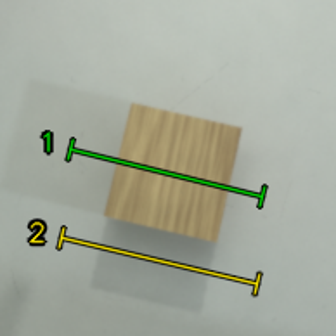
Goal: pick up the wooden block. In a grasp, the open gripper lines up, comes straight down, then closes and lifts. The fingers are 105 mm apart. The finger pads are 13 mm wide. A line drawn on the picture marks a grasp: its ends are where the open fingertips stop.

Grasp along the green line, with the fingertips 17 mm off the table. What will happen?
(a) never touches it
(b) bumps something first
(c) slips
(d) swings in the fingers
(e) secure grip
e
